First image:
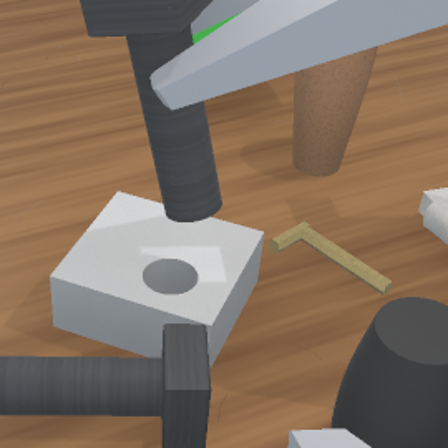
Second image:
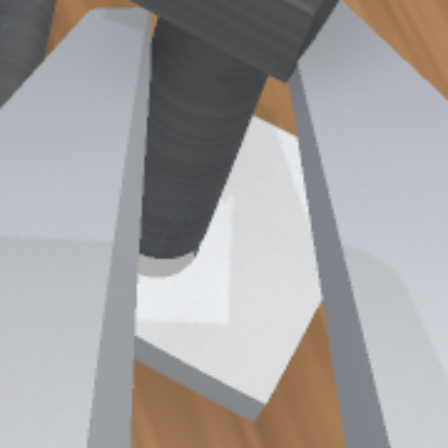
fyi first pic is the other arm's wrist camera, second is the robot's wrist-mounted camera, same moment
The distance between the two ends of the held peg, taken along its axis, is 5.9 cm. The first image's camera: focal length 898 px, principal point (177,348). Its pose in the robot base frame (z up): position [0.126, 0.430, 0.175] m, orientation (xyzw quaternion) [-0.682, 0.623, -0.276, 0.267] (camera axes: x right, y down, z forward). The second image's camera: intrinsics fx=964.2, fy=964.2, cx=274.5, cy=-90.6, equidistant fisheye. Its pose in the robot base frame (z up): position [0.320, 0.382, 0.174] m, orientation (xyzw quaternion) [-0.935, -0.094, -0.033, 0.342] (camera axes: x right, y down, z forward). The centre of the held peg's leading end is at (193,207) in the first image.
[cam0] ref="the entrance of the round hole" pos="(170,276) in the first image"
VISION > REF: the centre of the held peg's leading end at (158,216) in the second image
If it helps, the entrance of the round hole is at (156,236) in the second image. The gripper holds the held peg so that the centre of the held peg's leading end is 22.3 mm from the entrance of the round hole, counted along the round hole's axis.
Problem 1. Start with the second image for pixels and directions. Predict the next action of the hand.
Tilt the held peg's rear end 8° left and 13° towards the camera, pivoting on its bottom. Shift the held peg 5 mm away from the camera. Then guide it straight in.
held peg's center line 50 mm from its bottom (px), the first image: (153,8)
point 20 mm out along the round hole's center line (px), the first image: (173,215)
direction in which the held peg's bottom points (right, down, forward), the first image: [0.19, 0.78, 0.60]
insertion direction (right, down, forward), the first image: [-0.04, 0.71, 0.70]
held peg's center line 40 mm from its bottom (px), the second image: (219,29)
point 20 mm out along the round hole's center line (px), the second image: (158,191)
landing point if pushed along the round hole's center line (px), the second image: (156,264)
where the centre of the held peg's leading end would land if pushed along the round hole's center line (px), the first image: (189,275)

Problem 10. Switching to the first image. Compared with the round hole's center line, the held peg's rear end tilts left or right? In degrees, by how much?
left, 14°

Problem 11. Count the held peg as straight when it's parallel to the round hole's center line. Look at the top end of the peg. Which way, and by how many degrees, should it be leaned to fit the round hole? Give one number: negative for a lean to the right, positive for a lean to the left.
-14°
